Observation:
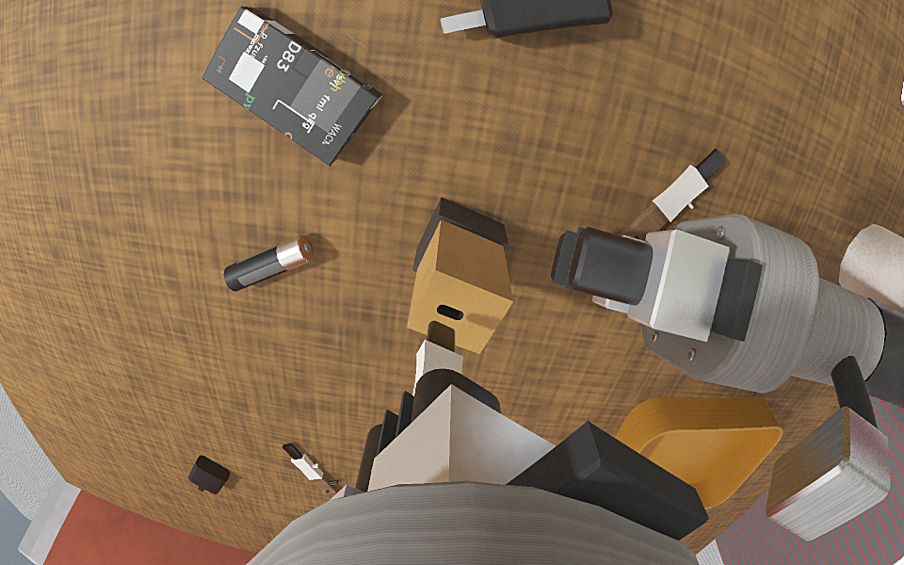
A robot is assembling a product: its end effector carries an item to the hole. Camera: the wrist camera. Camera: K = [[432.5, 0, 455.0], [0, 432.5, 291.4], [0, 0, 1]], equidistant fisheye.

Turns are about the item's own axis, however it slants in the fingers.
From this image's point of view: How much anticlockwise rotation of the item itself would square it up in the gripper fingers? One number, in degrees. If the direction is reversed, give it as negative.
-10
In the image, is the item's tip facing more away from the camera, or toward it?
away
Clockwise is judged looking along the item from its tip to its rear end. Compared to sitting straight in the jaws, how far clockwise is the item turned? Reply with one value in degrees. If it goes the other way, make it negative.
10
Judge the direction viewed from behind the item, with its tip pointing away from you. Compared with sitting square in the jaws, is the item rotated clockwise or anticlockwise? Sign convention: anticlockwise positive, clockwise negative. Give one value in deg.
10
